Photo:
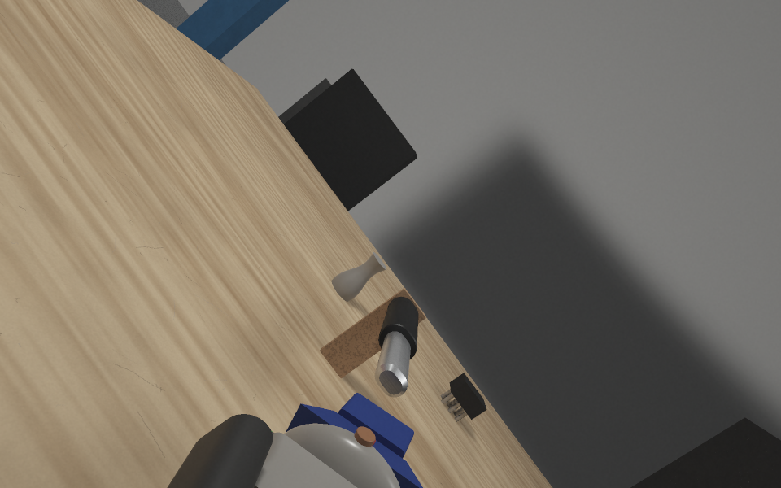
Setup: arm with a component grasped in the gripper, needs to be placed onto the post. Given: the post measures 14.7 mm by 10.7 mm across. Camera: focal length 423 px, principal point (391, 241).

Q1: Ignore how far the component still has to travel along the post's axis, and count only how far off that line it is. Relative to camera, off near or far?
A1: Far
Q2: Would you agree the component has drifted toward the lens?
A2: No
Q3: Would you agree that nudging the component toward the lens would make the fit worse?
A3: No
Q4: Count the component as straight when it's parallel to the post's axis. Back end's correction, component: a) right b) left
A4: a
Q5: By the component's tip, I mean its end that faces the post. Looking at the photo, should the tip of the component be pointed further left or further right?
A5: It should be pointed further left.
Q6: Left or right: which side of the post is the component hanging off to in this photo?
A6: left
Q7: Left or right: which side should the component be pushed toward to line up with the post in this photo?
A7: right
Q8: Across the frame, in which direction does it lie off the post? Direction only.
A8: left
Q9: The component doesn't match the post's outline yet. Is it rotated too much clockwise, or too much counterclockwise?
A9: It's rotated too much counterclockwise.
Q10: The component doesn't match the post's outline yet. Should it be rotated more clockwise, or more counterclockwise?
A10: It should be rotated more clockwise.
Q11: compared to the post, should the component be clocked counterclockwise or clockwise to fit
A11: clockwise
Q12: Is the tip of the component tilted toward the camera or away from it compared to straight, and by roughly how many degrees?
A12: Away from the camera, 2°
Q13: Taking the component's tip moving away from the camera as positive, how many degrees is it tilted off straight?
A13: 2°
